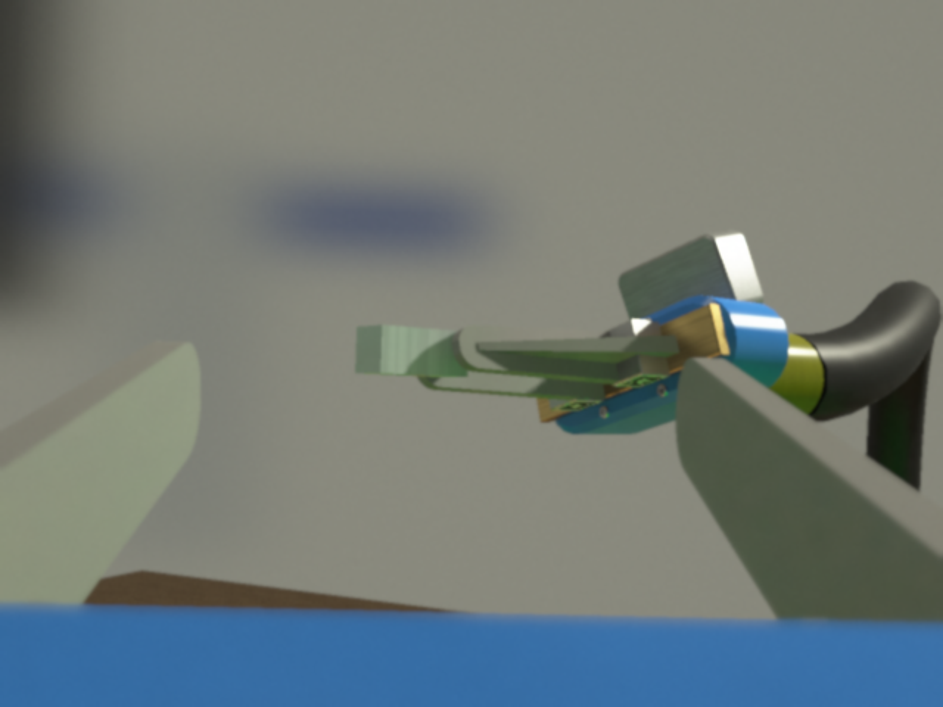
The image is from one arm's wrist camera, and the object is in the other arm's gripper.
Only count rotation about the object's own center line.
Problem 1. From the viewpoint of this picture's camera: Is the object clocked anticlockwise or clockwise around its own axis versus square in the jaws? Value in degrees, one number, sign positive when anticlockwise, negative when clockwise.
-16
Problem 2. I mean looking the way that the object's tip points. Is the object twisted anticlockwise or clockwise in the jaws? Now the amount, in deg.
16° anticlockwise
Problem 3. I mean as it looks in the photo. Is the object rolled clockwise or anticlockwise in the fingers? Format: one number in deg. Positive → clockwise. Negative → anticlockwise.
16
